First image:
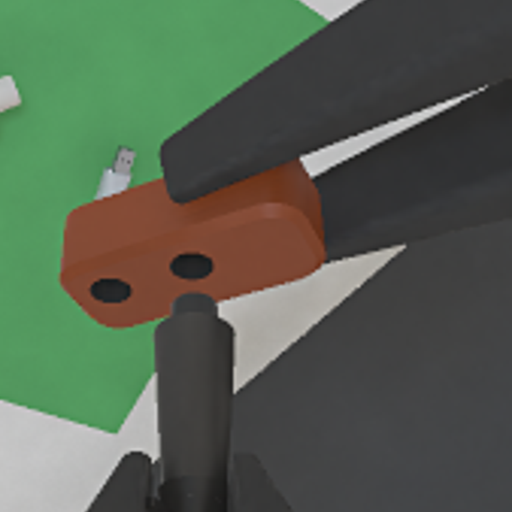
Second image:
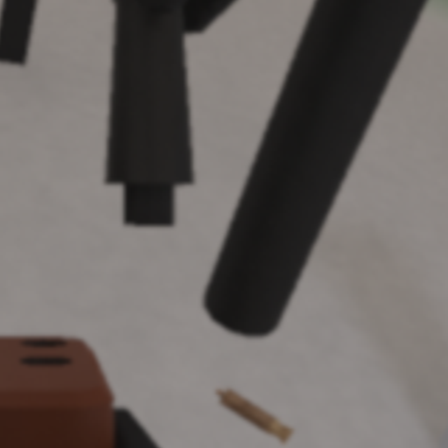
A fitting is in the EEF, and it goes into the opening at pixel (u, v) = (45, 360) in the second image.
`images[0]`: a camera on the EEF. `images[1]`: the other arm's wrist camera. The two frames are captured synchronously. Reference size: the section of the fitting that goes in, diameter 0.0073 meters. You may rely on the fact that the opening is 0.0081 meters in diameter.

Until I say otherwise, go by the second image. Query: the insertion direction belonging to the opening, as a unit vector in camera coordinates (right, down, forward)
[0.00, 0.99, 0.15]
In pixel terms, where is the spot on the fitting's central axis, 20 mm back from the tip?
[149, 82]
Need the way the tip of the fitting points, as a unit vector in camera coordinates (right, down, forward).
[0.00, 0.99, 0.15]
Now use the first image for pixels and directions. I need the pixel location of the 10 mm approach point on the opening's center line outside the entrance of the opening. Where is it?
[192, 311]
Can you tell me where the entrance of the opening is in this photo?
[192, 266]
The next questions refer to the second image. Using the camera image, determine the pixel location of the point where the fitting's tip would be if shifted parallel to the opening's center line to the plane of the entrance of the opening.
[146, 369]
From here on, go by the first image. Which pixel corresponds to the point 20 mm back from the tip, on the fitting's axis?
[194, 417]
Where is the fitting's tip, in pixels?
[194, 305]
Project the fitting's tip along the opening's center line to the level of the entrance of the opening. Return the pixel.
[194, 208]
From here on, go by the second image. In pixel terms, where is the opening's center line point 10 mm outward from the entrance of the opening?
[46, 294]
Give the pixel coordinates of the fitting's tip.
[149, 225]
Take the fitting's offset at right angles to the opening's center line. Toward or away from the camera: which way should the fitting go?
Away from the camera
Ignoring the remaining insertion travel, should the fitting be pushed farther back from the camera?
Yes.
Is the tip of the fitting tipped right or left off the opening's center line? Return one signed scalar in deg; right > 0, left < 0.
0
